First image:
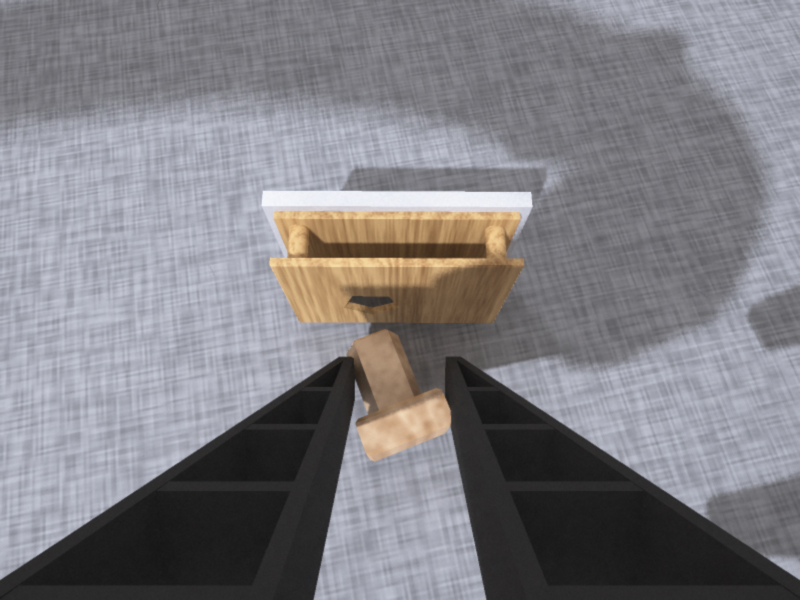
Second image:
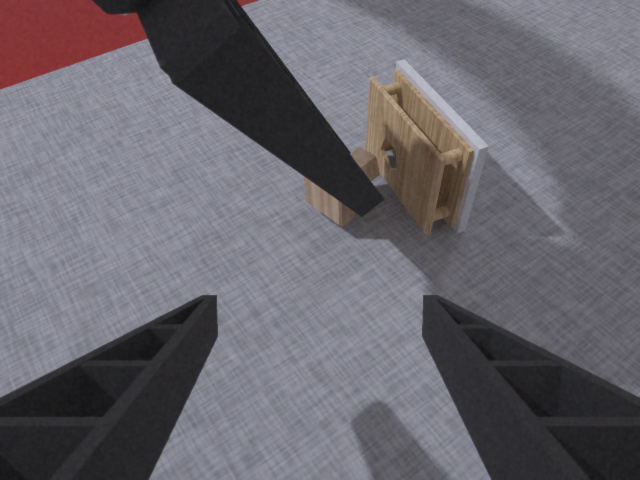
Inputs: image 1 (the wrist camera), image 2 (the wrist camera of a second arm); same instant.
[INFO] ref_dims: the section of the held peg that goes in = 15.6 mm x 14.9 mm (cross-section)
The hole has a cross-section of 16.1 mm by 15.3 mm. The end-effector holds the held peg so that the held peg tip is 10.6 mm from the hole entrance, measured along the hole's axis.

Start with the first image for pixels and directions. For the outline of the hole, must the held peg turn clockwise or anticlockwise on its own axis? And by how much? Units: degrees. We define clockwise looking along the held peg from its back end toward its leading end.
Clockwise, 1 deg

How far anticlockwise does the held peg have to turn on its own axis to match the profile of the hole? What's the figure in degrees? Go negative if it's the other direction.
-1

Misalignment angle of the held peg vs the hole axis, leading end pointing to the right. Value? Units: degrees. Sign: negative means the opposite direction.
-21

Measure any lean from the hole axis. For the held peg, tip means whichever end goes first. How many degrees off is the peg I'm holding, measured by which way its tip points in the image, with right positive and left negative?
-21°

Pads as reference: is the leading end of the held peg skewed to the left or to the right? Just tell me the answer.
Left
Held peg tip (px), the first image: (371,340)
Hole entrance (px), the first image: (371,304)
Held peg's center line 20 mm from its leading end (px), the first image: (396,407)
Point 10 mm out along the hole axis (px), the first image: (370,338)
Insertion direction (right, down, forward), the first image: [0.00, -0.94, 0.35]
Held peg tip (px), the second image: (368,161)
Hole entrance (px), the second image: (388,155)
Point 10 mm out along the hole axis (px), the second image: (369,161)
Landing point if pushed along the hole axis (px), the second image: (389,155)
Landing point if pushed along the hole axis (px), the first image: (371,304)
